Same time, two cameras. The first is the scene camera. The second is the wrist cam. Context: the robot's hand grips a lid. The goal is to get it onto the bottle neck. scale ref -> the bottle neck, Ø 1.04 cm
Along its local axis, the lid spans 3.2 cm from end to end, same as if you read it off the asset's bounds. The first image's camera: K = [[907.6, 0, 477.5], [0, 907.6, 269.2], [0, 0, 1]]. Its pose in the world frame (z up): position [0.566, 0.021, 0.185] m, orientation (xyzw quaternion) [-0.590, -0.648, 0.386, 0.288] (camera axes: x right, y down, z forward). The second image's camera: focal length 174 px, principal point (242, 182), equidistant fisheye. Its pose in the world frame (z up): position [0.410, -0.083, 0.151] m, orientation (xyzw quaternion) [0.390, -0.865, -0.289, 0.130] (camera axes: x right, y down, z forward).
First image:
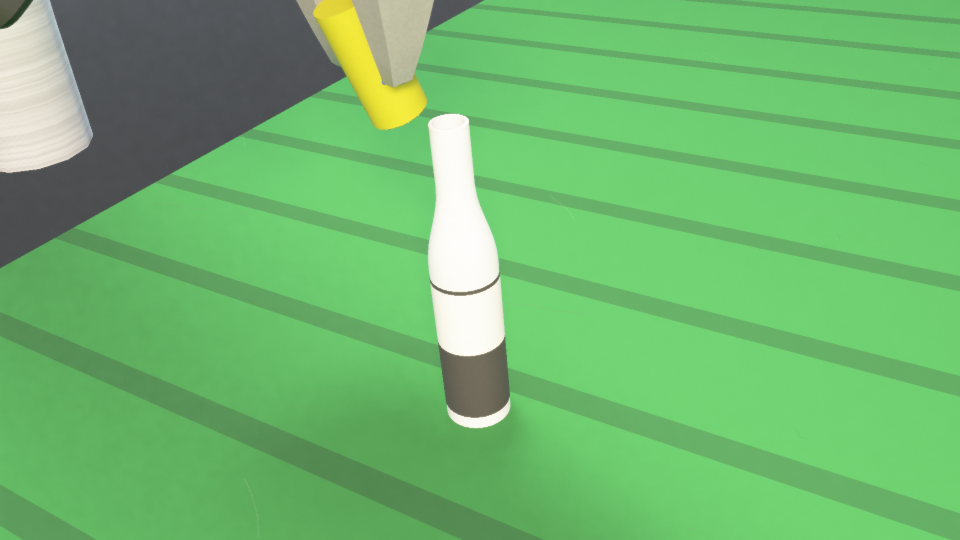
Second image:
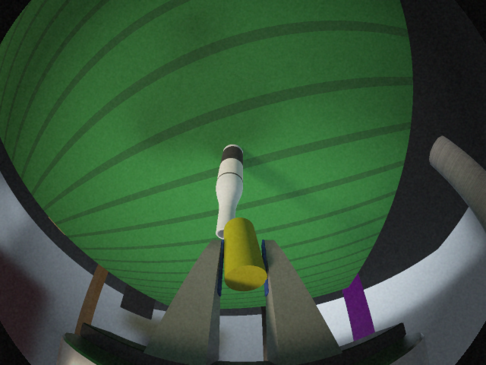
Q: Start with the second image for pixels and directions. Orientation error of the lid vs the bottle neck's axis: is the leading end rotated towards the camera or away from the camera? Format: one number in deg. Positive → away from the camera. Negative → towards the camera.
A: 18

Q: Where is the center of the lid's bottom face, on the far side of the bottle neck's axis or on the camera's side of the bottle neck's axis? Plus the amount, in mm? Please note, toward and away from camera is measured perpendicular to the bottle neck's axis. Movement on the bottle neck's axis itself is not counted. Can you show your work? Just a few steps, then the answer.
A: The second image: leading end at (239, 230), bottle neck at (225, 234)
The first image: leading end at (400, 112), bottle neck at (448, 122)
Let g be the gap along the axis, d the offset away from the second image's camera, and s the offset to the right in the second image
s ≈ 7.0 mm
In the second image it looks -2.7 mm out along the axis: 0.81 g + 0.58 d - 0.03 s = -2.7
In the first image it looks -11.7 mm across the axis (right is positive): 0.85 d - 0.53 s = -11.7
Solving: g = 3.7 mm, d = -9.4 mm
Final answer: 9.4 mm to the camera's side
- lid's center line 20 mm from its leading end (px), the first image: (364, 43)
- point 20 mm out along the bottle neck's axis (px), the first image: (440, 44)
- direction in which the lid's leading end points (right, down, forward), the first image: [0.37, 0.71, 0.60]
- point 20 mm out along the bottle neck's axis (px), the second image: (222, 267)
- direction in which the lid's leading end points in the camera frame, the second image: [-0.10, -0.33, 0.94]
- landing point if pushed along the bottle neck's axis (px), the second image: (239, 224)
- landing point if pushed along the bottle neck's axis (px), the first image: (402, 125)
